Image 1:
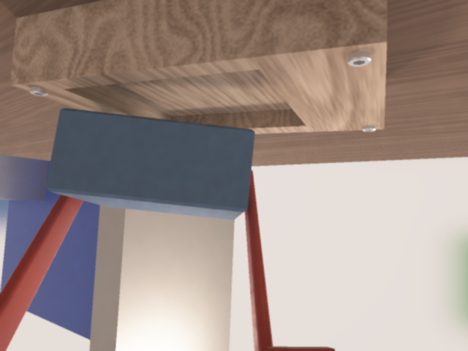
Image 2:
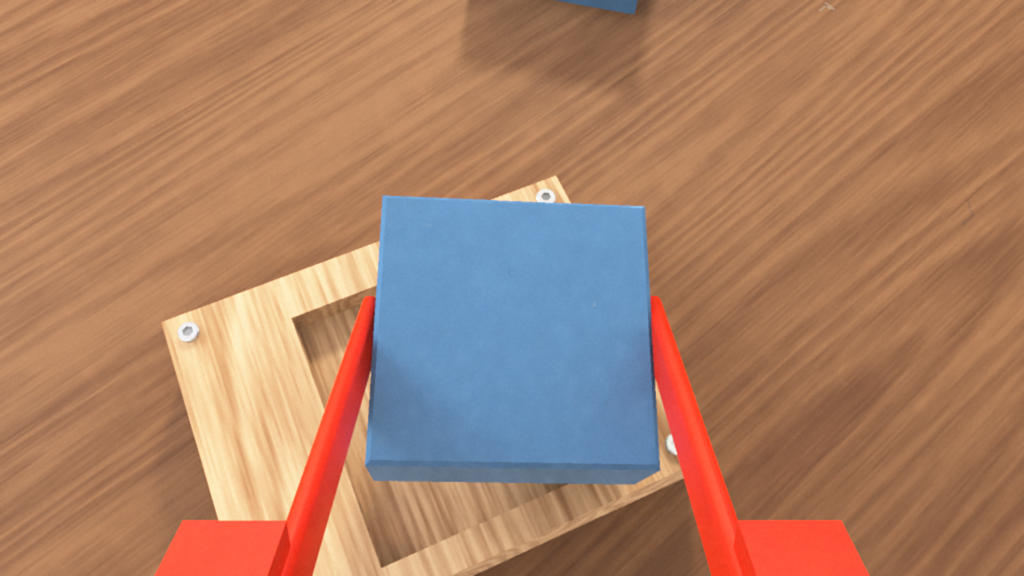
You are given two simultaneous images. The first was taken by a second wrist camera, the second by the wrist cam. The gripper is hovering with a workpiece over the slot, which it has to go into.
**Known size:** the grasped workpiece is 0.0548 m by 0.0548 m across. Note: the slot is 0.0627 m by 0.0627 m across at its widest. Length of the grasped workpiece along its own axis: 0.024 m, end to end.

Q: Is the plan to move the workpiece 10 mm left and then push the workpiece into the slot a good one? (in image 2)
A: Not yet. Swing the workpiece's back end 3 degrees left and 4 degrees farther from the camera, pivoting on its leading end. Turn it 24 degrees counterclockwise, as seen from its back end. Then make that move, and push it straight in.
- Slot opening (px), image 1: (201, 110)
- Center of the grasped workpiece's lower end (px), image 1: (170, 141)
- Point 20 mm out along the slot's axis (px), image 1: (198, 166)
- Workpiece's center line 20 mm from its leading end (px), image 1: (162, 197)
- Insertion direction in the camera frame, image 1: [0.04, -1.00, 0.09]
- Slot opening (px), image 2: (461, 382)
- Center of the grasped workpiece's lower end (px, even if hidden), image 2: (506, 357)
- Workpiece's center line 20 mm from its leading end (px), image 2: (513, 331)
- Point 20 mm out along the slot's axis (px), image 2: (457, 353)
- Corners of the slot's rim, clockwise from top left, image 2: (291, 318), (527, 227), (641, 450), (381, 568)
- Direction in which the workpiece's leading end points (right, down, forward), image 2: [-0.08, 0.35, 0.93]
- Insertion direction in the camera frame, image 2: [-0.02, 0.41, 0.91]
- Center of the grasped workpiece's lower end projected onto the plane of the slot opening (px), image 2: (505, 374)
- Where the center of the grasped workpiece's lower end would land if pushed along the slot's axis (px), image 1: (172, 110)

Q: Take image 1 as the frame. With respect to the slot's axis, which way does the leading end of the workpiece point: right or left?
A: Right

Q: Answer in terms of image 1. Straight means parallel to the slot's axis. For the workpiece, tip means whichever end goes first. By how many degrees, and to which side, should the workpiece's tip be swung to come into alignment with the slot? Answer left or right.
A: 4 degrees, left

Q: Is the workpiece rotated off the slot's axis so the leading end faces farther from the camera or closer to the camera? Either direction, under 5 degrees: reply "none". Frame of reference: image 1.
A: none

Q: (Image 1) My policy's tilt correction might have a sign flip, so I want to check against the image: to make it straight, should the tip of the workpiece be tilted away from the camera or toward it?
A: The tip should be tilted toward the camera.
